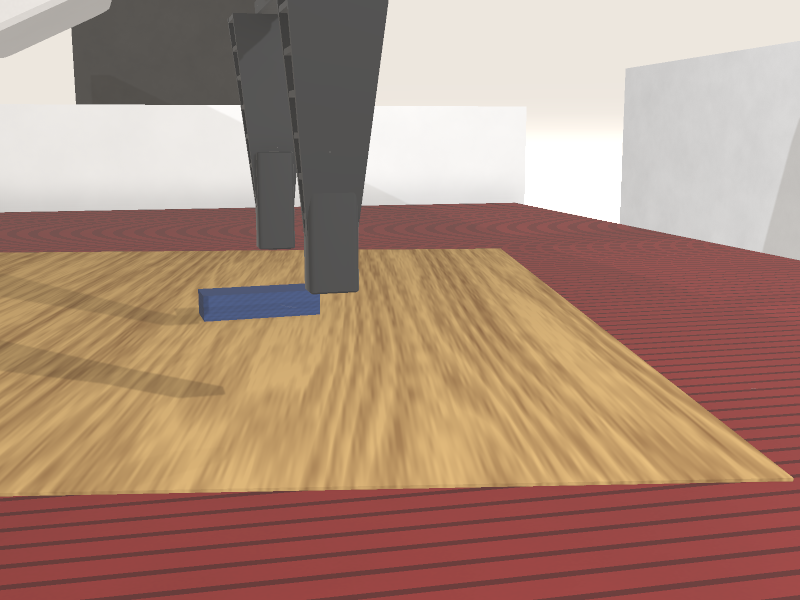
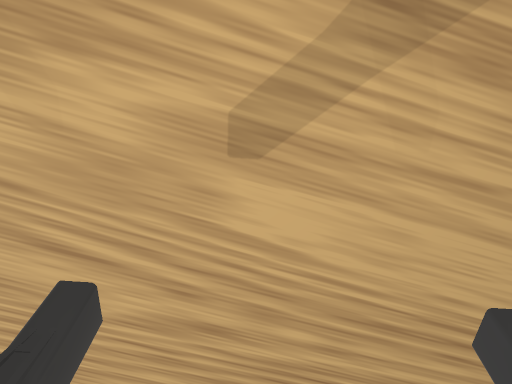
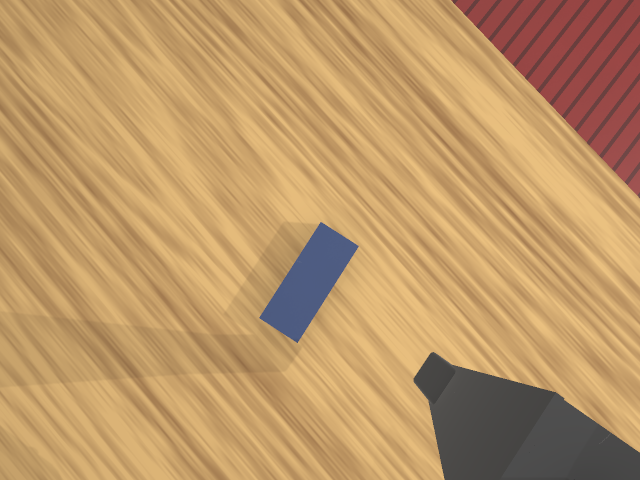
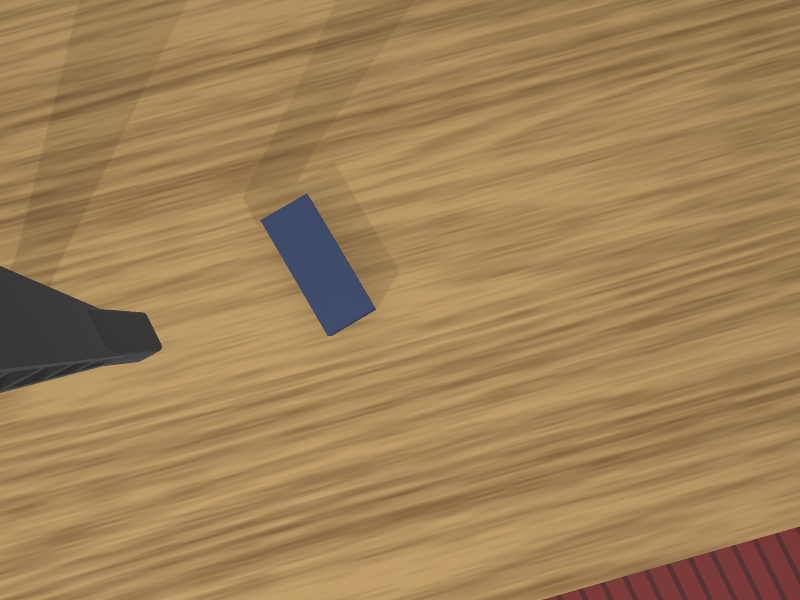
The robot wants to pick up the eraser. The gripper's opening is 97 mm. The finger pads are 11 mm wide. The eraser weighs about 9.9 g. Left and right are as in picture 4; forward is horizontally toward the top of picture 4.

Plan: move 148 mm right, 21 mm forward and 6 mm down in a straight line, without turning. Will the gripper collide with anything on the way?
No.
